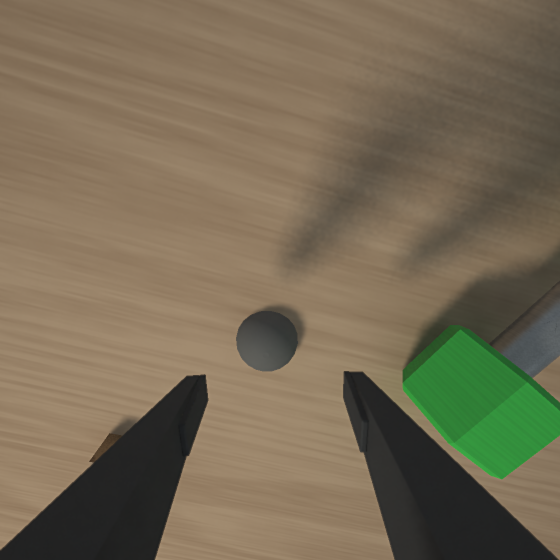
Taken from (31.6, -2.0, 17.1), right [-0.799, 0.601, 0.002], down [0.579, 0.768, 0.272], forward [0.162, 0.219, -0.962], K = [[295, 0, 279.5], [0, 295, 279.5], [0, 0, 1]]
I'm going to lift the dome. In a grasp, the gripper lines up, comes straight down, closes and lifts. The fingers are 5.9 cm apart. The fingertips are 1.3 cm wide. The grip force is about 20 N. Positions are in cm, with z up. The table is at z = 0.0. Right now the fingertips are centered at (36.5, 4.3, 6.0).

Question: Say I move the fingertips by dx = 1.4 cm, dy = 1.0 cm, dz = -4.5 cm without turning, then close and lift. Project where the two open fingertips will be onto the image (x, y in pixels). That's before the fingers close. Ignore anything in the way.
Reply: (217, 363) and (316, 361)

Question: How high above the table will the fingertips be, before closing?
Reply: 1.5 cm

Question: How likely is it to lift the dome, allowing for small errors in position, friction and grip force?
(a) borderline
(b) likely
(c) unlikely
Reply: c
